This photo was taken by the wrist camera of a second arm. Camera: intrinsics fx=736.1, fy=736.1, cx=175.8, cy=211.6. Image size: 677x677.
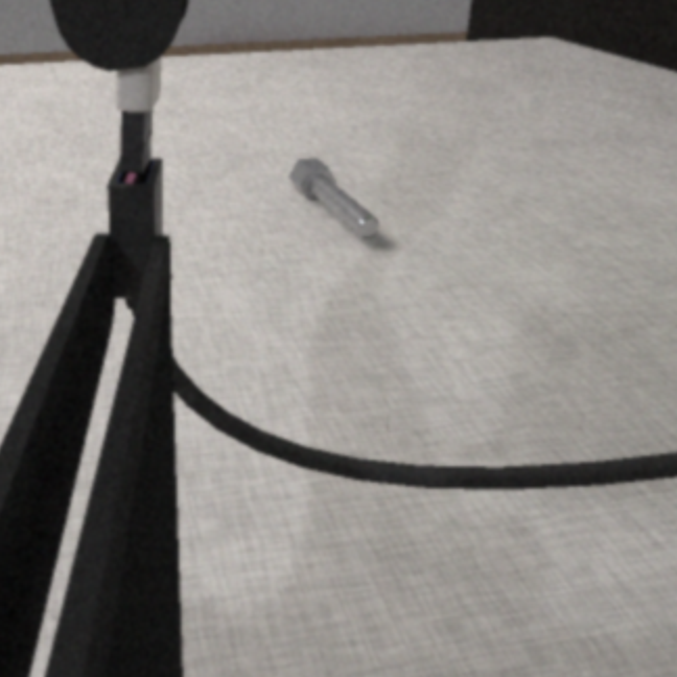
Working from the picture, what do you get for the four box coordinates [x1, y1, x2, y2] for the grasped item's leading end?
[118, 155, 151, 174]
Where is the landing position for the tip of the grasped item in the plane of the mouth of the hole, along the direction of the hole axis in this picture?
(135, 171)
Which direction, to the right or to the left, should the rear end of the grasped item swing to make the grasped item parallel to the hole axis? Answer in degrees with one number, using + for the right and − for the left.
-4
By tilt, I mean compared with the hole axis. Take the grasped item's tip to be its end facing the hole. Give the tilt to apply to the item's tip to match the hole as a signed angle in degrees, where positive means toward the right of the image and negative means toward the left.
+4°
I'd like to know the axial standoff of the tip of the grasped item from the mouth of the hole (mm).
1.5 mm
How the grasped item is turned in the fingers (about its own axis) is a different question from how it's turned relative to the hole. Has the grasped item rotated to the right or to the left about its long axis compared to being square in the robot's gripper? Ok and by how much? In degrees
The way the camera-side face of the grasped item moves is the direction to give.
Left, 1°
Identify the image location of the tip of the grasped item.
(135, 164)
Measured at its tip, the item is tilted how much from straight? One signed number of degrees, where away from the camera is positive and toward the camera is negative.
-3°
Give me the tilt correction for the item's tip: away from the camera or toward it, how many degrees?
Away from the camera, 3°
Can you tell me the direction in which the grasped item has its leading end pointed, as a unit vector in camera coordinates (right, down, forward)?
[-0.06, 0.94, 0.34]
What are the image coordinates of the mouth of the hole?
(136, 171)
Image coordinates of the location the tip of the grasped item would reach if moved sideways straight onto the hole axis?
(135, 164)
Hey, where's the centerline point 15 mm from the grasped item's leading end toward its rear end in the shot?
(138, 87)
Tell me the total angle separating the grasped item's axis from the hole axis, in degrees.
5°
